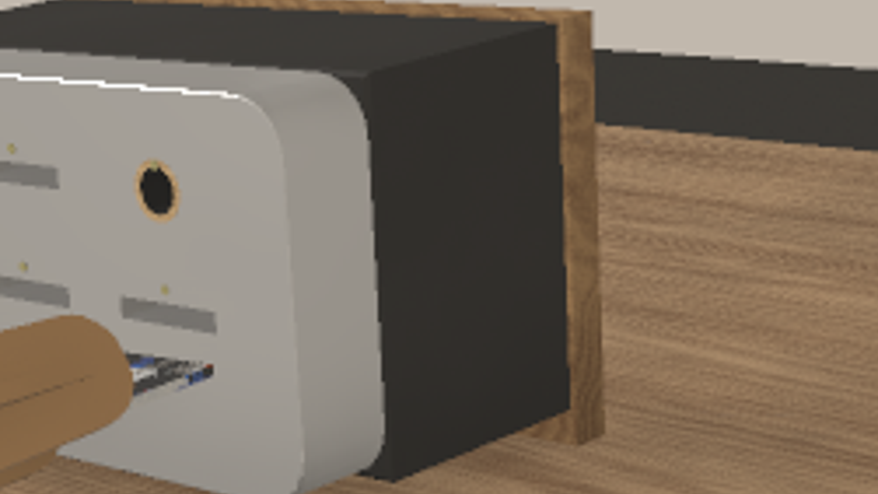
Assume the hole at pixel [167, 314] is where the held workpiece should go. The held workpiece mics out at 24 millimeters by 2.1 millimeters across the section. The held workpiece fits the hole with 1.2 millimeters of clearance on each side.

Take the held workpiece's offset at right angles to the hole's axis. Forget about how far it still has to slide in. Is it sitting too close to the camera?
Yes
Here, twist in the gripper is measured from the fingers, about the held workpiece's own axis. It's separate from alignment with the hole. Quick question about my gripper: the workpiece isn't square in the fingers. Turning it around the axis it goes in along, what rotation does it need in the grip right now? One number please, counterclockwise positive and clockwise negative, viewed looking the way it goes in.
31°
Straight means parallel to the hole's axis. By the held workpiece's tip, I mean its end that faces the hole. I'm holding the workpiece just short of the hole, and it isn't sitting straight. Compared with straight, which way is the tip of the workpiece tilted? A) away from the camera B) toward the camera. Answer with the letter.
A
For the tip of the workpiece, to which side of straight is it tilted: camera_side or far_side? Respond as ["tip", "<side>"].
["tip", "far_side"]
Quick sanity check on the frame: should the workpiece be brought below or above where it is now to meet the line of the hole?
Above
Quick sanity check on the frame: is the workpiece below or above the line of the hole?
Below
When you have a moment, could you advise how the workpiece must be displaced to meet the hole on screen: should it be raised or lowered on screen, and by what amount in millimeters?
Raised, 8.1 mm
